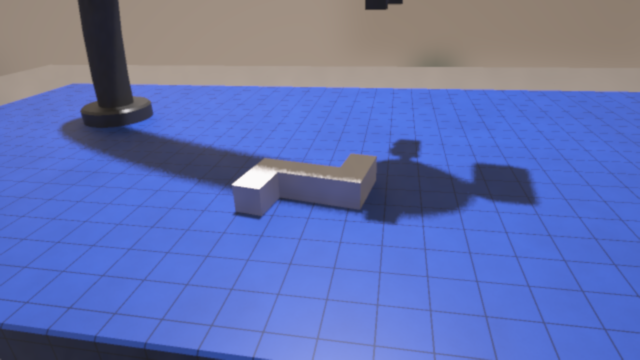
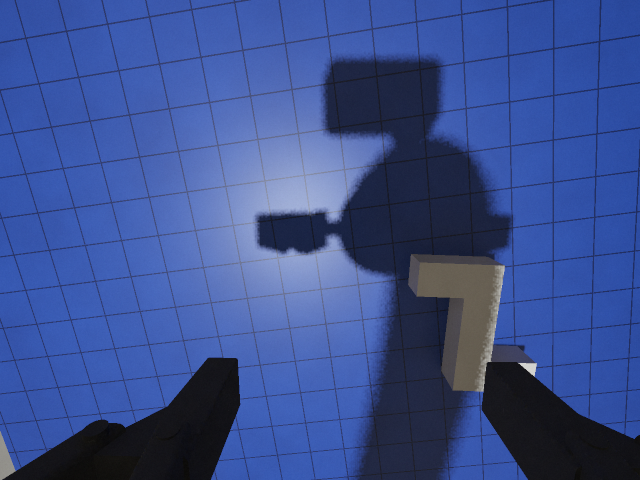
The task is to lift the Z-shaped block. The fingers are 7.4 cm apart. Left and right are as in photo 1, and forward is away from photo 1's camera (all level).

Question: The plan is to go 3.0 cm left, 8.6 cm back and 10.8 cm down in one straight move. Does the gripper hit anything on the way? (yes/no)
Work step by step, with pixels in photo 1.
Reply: Path of the gripper's tip: (385, 6) to (357, 161)
Height above the table: 14.2 cm to 3.4 cm
Nothing is in the way.
Answer: no
